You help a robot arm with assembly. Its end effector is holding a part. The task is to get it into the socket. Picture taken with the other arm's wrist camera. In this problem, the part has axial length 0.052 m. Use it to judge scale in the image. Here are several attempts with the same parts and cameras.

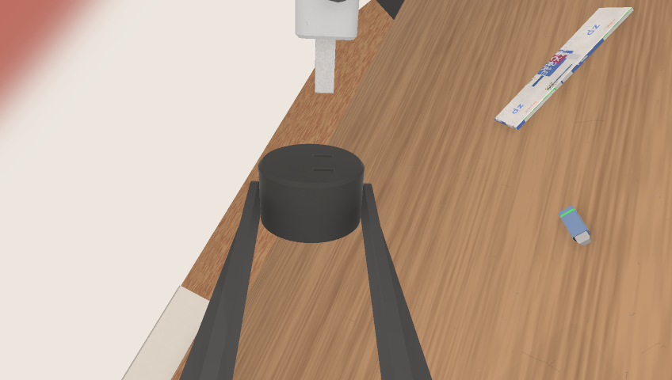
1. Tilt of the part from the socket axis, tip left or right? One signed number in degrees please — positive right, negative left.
0.0
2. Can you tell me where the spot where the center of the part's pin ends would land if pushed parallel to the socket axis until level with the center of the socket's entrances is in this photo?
(321, 151)

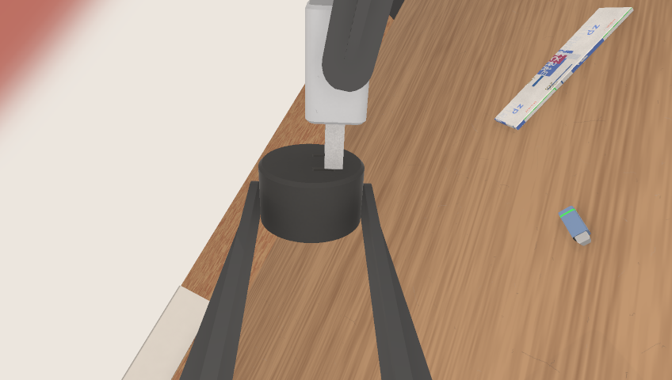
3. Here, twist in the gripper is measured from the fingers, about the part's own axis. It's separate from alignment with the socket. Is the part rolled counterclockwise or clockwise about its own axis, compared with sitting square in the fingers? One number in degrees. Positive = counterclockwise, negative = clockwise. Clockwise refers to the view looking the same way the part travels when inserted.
-1.7
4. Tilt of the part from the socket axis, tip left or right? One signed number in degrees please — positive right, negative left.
0.3
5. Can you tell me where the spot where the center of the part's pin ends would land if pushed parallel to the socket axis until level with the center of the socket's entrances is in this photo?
(333, 162)
